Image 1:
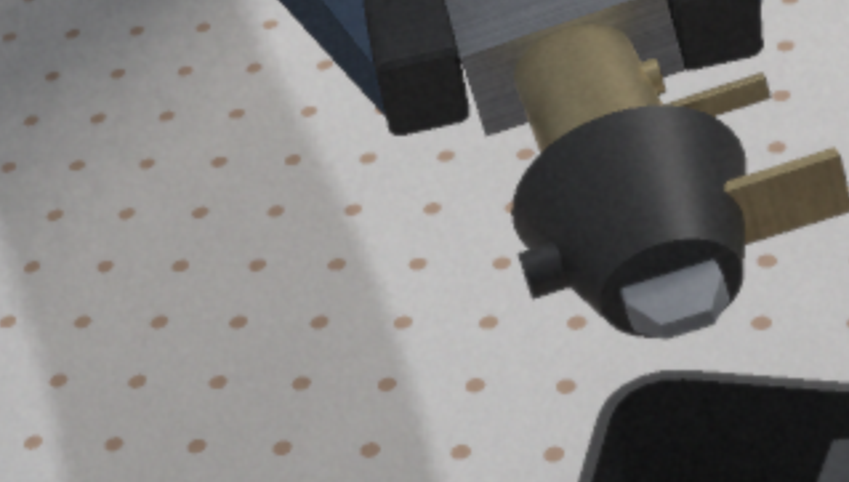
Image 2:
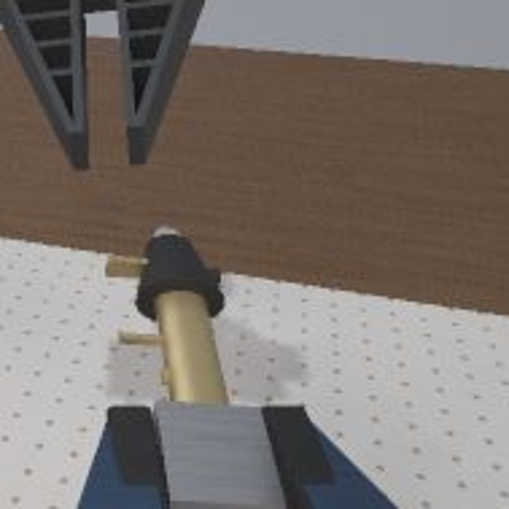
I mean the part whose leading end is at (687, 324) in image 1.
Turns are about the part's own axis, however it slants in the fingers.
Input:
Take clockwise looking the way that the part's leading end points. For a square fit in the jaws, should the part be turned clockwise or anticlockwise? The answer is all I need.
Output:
Anticlockwise
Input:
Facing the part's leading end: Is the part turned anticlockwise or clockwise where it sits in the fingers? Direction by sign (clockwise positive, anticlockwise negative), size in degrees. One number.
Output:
-6.3
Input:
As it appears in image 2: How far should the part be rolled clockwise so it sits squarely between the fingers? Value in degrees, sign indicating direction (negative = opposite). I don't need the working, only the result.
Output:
-6.3
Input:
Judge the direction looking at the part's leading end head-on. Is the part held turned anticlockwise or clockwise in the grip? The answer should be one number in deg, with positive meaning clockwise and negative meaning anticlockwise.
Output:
-6.3
